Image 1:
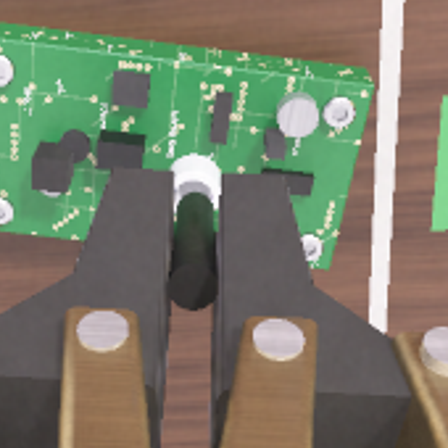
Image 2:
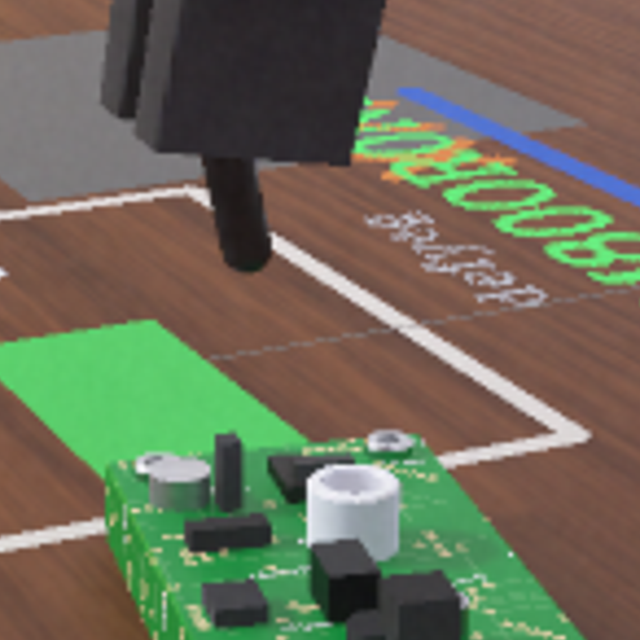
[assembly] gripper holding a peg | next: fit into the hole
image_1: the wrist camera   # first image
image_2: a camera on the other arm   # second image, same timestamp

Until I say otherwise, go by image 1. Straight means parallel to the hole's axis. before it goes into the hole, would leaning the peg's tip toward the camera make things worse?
no

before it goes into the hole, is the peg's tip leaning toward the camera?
no

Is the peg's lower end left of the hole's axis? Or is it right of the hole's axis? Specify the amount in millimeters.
0.4 mm right

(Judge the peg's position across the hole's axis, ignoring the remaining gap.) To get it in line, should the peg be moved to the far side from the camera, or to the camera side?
To the far side from the camera, 11.7 mm.

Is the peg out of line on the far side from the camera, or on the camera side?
On the camera side, 11.7 mm.

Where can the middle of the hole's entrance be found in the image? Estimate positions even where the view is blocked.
(193, 197)

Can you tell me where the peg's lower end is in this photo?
(195, 205)

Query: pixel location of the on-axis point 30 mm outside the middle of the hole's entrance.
(188, 287)

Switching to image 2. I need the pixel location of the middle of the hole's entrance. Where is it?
(353, 480)

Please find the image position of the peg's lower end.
(251, 271)

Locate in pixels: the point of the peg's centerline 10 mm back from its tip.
(233, 185)

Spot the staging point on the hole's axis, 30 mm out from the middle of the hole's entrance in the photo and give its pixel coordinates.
(356, 223)

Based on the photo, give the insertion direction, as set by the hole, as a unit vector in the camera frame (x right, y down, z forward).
[0.03, 0.94, 0.33]

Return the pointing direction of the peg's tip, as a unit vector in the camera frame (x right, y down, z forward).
[0.22, 0.91, 0.36]

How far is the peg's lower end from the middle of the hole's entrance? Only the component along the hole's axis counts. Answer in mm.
25.7 mm

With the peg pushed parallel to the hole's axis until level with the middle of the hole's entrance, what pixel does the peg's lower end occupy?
(252, 492)

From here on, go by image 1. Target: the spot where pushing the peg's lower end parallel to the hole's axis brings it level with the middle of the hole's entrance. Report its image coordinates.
(198, 138)
